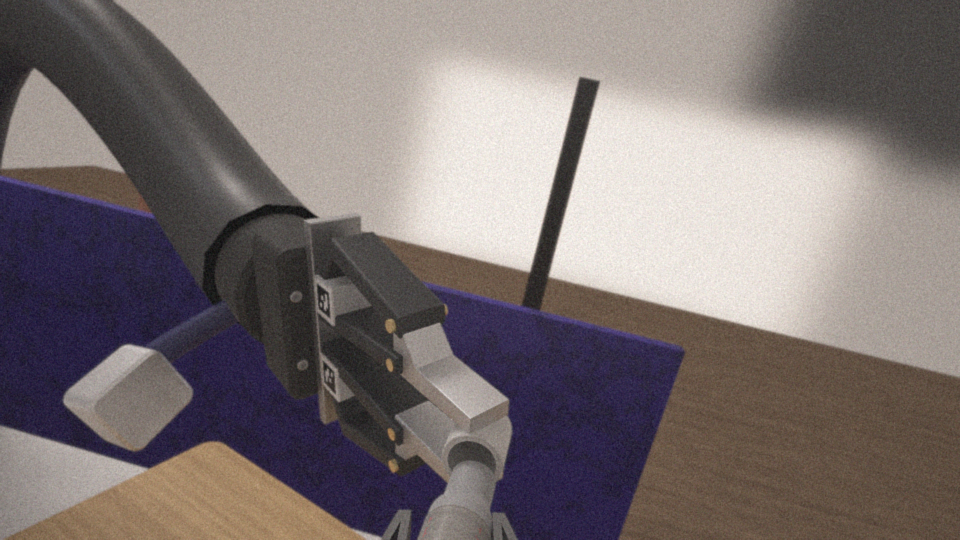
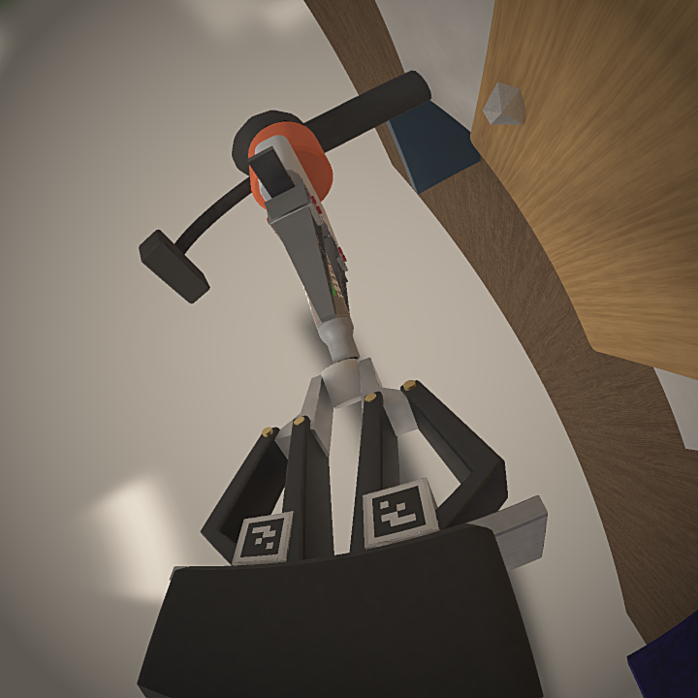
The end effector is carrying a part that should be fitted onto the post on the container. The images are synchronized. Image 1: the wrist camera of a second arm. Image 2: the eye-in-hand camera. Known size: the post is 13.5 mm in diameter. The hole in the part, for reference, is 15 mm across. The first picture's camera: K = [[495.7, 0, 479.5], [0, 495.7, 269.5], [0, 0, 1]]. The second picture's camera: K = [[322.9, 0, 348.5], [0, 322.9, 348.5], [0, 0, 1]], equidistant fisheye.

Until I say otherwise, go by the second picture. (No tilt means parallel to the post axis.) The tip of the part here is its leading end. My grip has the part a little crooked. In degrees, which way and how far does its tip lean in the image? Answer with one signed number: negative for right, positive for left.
2.3°

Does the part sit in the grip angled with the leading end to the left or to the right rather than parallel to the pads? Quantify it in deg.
Left, 4.3°

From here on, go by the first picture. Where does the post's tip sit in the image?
(473,478)

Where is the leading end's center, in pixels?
(471,462)

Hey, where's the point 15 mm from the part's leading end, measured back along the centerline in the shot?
(481,433)

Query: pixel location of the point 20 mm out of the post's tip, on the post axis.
(486,436)

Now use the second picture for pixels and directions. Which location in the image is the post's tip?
(347,361)

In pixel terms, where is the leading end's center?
(338,366)

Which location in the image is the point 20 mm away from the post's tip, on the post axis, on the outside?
(361,399)

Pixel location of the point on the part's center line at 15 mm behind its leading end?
(349,394)

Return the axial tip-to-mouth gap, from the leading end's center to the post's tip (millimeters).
1.1 mm

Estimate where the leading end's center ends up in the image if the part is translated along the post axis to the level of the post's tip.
(338,364)

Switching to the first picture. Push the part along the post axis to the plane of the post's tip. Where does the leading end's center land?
(470,465)

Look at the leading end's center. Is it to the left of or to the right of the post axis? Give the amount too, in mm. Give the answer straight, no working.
Left, 2.0 mm

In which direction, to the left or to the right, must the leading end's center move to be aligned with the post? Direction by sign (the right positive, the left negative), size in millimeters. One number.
2.0
